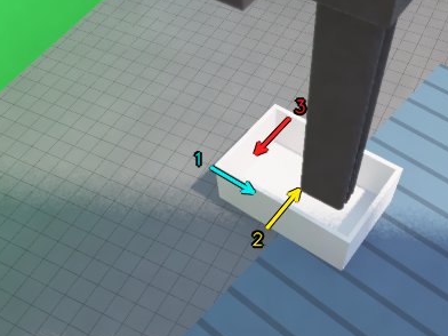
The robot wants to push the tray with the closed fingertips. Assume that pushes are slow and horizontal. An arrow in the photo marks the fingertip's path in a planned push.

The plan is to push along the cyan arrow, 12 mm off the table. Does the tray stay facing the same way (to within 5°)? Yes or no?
No
